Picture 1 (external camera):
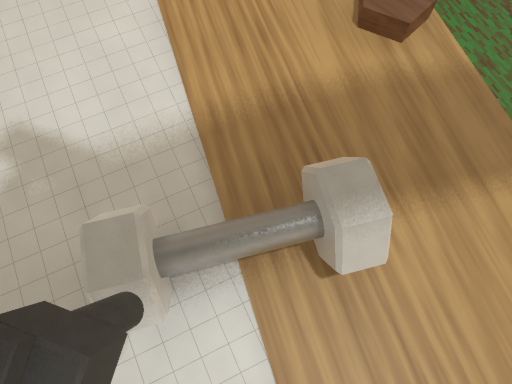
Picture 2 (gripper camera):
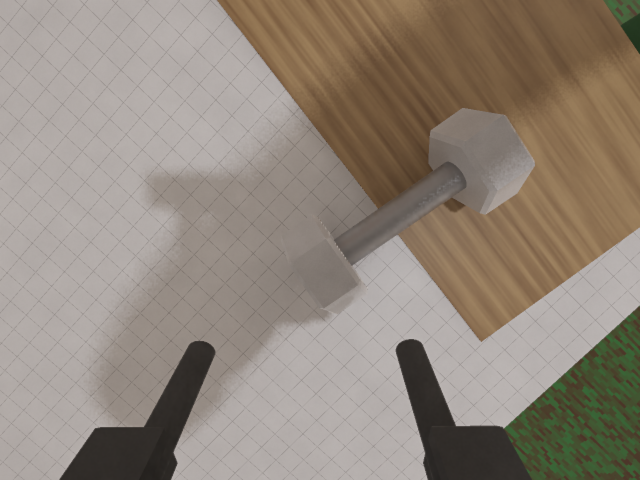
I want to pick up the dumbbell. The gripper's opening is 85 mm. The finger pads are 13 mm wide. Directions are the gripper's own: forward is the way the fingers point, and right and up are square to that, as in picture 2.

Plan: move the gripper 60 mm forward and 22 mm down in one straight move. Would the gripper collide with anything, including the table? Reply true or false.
false

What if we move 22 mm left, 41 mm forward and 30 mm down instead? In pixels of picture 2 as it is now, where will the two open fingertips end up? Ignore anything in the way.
(210, 337) and (342, 336)

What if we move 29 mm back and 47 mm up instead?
(159, 310) and (429, 308)

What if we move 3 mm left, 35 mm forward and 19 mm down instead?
(235, 329) and (375, 328)

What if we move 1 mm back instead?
(214, 353) and (396, 351)
